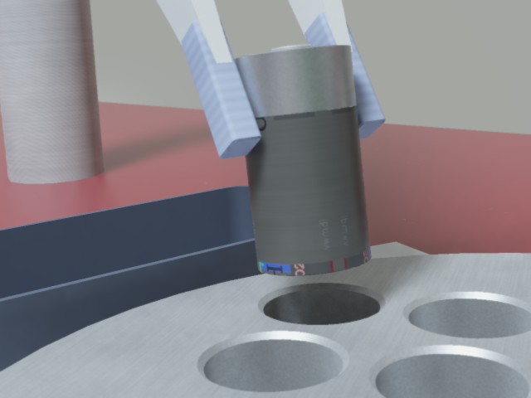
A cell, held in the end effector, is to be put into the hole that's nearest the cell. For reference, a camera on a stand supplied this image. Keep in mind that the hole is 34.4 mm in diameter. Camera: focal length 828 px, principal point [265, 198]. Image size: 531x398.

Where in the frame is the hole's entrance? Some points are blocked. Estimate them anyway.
[321, 302]
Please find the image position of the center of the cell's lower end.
[314, 263]
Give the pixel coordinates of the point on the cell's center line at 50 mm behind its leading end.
[296, 90]
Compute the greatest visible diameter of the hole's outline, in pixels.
117 px
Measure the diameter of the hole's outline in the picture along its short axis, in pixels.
38 px
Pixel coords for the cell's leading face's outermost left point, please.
[258, 268]
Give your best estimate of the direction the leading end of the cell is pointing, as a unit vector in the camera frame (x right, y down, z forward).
[0.11, 0.99, 0.12]
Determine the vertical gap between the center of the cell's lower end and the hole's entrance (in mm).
12.3 mm
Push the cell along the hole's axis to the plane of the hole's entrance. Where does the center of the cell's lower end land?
[315, 303]
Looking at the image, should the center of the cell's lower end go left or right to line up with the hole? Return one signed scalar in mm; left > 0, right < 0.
-1.6
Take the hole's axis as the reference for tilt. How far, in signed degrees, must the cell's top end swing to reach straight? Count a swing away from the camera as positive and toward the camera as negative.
-5°
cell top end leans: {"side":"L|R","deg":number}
{"side":"L","deg":4}
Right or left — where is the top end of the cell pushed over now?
It is pushed over to the left.
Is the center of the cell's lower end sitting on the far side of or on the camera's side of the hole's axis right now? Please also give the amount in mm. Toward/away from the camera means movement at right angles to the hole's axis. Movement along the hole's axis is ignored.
Camera's side, 1.0 mm
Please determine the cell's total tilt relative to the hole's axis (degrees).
6 degrees
